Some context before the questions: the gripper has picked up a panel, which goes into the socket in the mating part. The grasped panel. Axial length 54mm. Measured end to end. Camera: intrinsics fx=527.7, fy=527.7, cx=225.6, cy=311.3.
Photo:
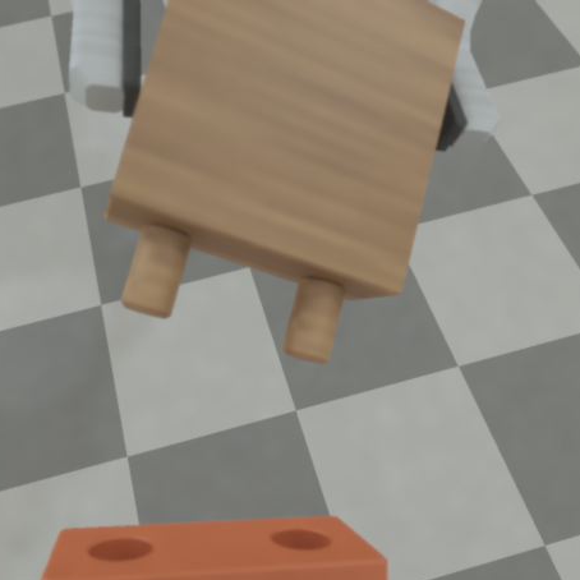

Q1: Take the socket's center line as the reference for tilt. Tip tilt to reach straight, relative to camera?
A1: 3° away from the camera.
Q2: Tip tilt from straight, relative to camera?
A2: 3° toward the camera.
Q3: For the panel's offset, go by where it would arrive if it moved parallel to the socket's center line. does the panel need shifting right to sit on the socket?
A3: no
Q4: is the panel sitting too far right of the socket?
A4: yes
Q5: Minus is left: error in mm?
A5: 1.5 mm
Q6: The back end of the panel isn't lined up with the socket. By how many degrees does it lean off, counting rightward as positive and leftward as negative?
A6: +14°
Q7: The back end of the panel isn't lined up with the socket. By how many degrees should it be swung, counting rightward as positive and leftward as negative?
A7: -14°
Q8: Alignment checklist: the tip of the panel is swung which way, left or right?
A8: left
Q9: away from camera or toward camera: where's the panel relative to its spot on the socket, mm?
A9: away from camera, 2.4 mm
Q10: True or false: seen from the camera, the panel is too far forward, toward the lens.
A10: False
